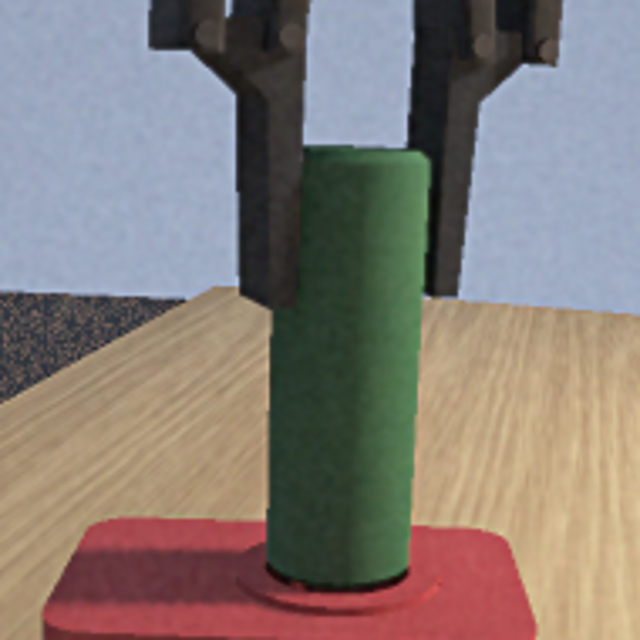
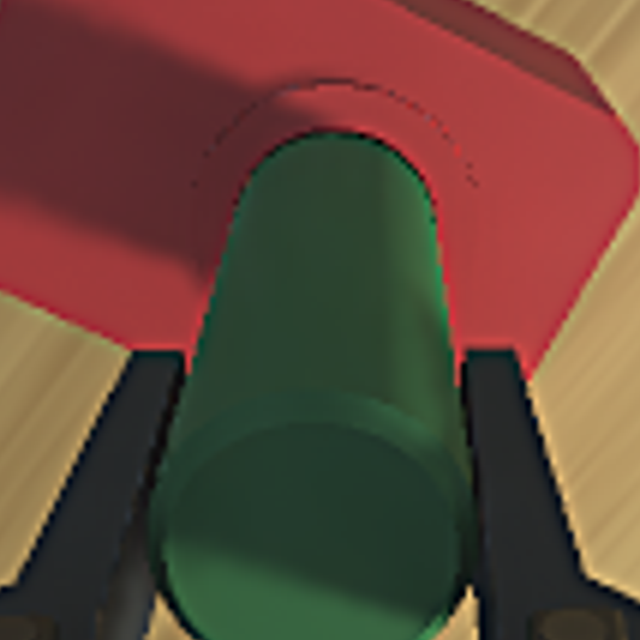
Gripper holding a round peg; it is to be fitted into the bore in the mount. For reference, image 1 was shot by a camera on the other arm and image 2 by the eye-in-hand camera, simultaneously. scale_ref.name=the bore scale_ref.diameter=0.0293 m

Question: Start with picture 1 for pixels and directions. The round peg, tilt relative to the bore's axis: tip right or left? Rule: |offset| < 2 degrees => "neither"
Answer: neither

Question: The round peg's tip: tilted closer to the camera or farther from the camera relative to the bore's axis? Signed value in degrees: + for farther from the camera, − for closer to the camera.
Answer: 0
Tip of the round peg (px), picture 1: (337, 566)
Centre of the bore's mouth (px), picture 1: (337, 567)
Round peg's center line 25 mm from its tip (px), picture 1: (341, 447)
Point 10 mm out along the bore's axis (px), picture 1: (339, 520)
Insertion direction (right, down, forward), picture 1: [-0.05, 0.94, 0.33]
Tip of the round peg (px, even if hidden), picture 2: (335, 227)
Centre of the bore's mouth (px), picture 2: (335, 227)
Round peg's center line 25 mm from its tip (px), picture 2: (330, 293)
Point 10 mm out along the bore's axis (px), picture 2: (333, 251)
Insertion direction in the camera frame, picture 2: [-0.03, -0.29, 0.96]
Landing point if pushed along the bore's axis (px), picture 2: (335, 226)
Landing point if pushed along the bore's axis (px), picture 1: (337, 567)
